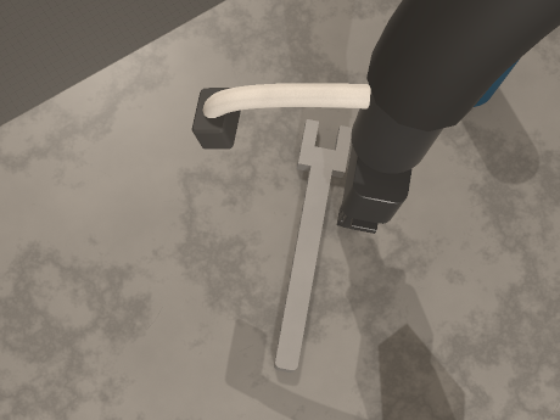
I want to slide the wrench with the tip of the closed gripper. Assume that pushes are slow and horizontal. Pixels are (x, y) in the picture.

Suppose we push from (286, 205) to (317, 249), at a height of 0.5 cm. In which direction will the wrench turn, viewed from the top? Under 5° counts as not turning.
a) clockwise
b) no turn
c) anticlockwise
b
